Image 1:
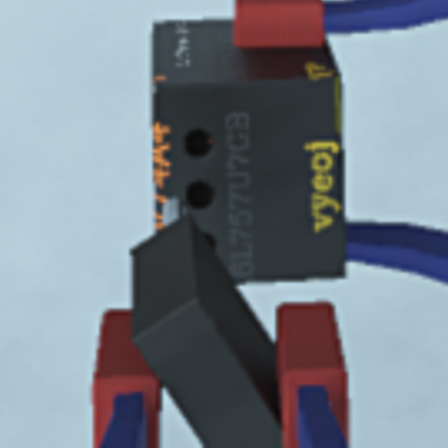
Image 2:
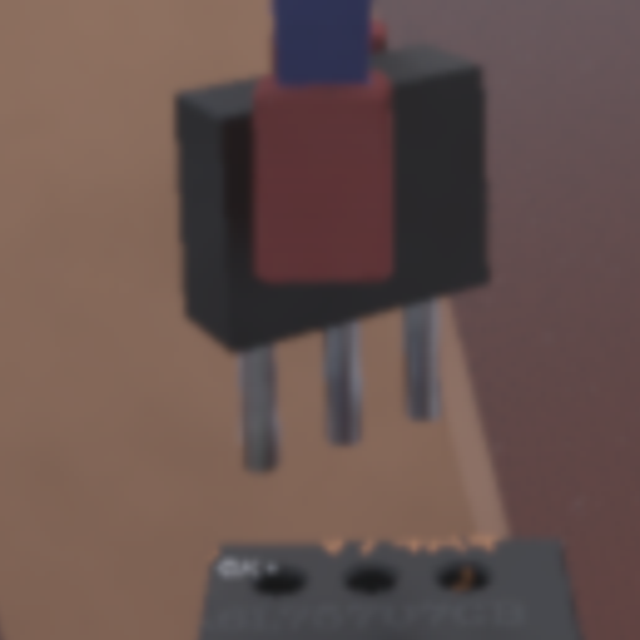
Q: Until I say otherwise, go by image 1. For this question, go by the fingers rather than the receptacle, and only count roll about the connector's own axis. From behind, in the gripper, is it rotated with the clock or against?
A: against
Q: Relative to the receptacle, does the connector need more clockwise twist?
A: Yes.
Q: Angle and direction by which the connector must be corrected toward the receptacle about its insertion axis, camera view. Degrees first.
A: 30° clockwise
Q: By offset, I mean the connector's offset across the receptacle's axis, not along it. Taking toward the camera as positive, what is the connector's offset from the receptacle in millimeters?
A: -2.0 mm
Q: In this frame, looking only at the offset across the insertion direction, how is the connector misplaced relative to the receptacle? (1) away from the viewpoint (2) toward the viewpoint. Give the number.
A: 1
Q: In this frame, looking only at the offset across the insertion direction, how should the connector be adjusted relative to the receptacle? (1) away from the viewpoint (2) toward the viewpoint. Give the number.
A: 2
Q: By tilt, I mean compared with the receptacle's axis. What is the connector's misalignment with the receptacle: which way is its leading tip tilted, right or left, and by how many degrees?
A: Left, 2 degrees
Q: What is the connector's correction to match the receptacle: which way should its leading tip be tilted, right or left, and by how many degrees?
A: Right, 2 degrees
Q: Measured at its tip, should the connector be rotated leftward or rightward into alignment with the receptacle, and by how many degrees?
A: Rightward, 2°
